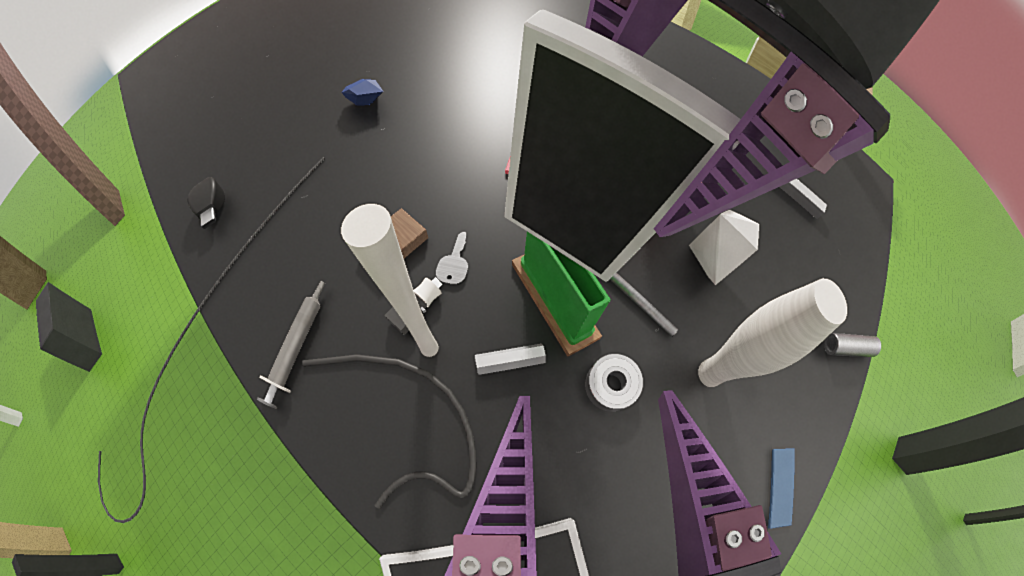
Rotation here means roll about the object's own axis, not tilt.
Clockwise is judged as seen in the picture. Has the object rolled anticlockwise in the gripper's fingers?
yes

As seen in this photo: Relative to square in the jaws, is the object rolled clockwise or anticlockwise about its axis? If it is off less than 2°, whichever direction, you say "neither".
anticlockwise

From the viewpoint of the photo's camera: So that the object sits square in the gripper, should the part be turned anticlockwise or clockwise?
clockwise

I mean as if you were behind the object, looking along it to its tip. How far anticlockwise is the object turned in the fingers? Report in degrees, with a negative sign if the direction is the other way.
28
